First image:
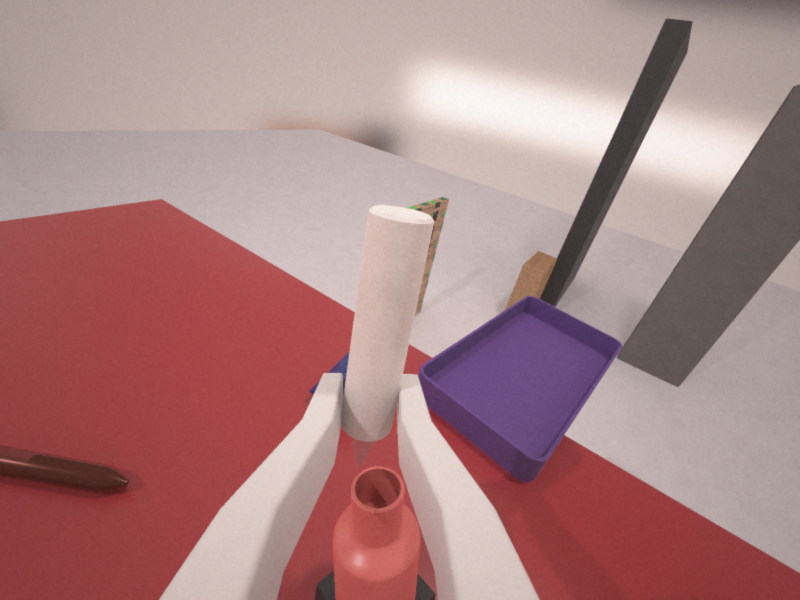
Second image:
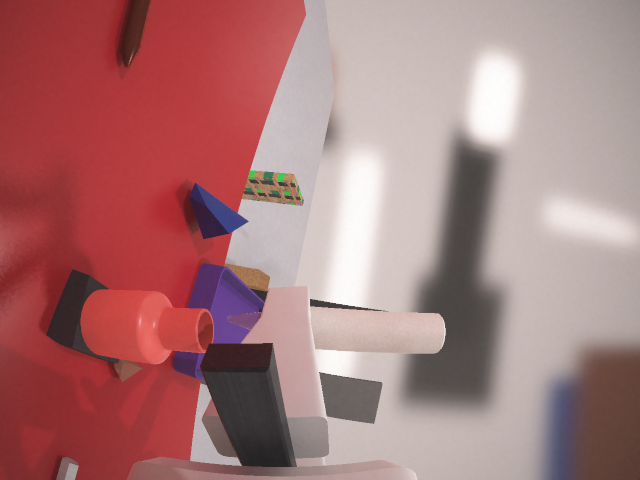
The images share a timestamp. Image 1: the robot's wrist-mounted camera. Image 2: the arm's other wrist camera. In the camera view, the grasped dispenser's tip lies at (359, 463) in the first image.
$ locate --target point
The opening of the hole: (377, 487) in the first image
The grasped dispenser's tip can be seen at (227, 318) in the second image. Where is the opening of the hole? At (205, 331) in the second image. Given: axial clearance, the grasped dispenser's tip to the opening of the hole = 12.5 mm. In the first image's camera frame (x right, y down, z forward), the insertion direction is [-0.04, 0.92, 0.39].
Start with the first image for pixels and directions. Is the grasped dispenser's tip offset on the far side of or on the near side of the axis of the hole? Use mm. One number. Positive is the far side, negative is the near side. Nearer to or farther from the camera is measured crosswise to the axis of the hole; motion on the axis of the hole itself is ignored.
+0.6
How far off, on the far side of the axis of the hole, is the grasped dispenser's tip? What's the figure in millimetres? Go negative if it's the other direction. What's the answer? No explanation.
+0.6
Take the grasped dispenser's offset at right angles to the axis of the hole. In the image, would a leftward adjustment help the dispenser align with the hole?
No
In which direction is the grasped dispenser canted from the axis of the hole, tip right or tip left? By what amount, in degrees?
Left, 7 degrees
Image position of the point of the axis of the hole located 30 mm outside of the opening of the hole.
(379, 428)
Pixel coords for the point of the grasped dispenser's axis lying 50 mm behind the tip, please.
(378, 351)
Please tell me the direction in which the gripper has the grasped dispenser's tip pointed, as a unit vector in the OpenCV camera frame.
[-0.17, 0.91, 0.38]
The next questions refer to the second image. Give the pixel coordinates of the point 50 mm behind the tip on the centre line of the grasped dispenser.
(339, 329)
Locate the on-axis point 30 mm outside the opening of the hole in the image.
(267, 332)
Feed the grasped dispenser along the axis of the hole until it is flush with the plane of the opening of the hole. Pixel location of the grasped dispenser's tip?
(202, 317)
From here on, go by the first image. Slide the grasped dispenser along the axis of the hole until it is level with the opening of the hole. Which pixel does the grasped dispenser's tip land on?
(359, 486)
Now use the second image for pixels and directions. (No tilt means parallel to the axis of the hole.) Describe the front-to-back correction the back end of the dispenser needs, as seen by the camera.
Leaning toward the camera
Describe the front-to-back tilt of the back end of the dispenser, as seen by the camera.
Leaning away from the camera
